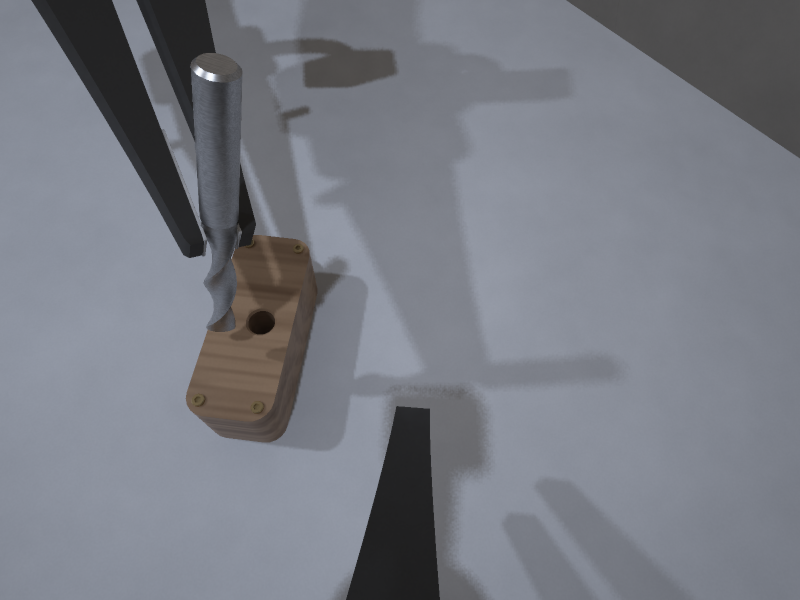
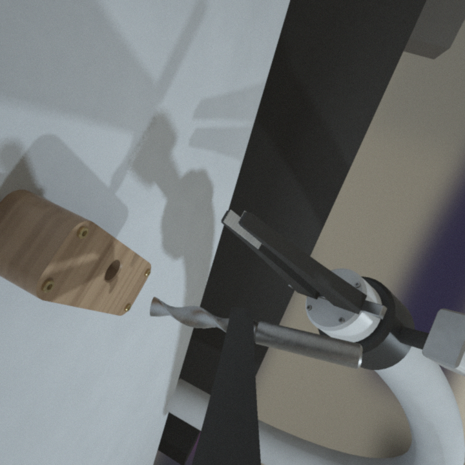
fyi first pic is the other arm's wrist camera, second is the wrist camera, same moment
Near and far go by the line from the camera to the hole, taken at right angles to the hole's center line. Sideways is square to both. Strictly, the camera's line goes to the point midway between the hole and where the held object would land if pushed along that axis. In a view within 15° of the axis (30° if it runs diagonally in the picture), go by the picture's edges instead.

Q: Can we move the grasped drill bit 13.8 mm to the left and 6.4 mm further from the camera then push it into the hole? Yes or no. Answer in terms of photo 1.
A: No. That move goes the wrong way. Swing the grasped drill bit's rear end 15.8 deg to the left, pivoting on its leading end. Shift the grasped drill bit 13.8 mm to the right and 6.4 mm further from the camera. Then push it straight in.
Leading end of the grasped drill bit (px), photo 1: (221,326)
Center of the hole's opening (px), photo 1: (261,321)
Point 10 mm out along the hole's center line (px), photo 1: (255,310)
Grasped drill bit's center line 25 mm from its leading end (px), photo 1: (220,283)
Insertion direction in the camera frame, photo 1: [-0.04, 0.49, 0.87]
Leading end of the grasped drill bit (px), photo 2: (152,306)
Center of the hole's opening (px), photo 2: (113,270)
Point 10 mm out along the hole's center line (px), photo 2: (131,279)
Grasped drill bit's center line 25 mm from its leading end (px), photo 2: (198,317)
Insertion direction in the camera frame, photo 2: [-0.89, -0.39, 0.22]
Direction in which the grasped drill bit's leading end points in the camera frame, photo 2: [-0.94, -0.14, 0.31]
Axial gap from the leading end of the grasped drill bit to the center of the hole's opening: 20.9 mm
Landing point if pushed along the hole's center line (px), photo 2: (118,288)
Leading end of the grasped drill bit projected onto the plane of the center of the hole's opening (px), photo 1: (235,350)
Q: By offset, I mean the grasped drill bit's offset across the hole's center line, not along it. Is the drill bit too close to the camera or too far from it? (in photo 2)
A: Too far
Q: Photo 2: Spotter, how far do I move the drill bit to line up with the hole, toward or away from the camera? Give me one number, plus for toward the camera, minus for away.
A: +13.8 mm
